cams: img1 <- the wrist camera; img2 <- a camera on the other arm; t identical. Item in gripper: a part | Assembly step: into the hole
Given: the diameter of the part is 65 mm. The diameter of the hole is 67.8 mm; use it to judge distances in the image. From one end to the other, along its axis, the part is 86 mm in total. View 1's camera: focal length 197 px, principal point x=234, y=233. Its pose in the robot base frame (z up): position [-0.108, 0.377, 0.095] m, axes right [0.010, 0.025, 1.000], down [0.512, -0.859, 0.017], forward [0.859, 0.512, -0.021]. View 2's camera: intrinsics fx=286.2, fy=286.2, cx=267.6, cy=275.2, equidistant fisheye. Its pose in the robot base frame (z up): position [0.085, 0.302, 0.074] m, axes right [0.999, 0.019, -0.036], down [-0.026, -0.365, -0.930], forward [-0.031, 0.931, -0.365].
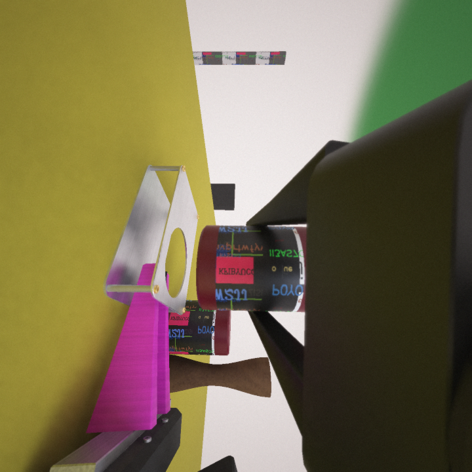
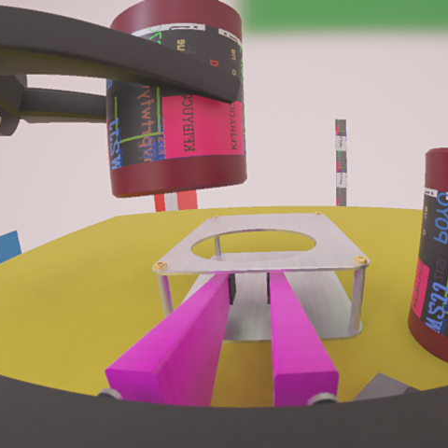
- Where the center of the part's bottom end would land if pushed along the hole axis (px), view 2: x=186, y=252
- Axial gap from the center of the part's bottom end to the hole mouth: 32.3 mm
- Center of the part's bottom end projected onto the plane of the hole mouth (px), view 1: x=164, y=265
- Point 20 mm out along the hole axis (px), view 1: x=198, y=262

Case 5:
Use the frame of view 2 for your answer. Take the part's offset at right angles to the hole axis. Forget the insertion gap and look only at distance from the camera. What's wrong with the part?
Too close to the camera.

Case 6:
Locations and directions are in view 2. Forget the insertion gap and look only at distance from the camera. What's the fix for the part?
Move it away from the camera.
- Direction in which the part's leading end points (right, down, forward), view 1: [-1.00, -0.02, 0.02]
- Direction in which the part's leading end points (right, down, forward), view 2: [0.04, 0.93, 0.36]
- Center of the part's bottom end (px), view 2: x=179, y=188
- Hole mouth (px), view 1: x=177, y=261
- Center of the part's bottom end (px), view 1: x=204, y=265
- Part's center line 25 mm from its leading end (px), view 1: x=235, y=266
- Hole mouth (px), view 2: x=253, y=241
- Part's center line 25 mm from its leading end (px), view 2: x=176, y=137
